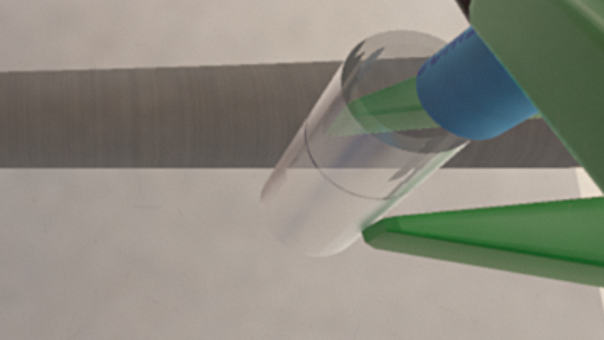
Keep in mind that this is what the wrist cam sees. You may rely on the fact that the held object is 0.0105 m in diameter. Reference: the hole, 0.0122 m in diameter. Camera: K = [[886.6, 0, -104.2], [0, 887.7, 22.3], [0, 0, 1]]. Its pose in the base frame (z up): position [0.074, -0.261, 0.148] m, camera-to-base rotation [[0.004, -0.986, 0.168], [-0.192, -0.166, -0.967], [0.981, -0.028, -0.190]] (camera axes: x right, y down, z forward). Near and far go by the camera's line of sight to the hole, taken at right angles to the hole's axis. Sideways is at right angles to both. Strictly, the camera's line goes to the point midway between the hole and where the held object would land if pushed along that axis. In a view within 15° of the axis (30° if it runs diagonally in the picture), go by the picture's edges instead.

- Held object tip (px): x=462, y=96
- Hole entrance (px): x=413, y=89
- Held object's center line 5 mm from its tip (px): x=489, y=78
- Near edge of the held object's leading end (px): x=437, y=124
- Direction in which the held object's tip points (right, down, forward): [0.00, 0.46, 0.89]
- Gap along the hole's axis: 4.3 mm
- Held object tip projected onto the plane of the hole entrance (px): x=447, y=110
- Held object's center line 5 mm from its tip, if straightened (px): x=480, y=78

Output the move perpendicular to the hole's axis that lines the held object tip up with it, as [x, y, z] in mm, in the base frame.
[2.6, -0.8, -3.2]

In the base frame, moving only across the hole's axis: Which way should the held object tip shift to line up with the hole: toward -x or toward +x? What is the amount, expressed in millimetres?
2.6 mm +x

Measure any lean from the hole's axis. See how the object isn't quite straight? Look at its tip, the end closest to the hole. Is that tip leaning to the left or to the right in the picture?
Left

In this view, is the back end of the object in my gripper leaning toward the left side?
No

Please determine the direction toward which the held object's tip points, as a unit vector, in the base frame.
[-0.30, -0.93, -0.19]

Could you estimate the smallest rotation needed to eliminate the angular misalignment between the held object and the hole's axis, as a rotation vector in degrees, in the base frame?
[-9, 3, 0]
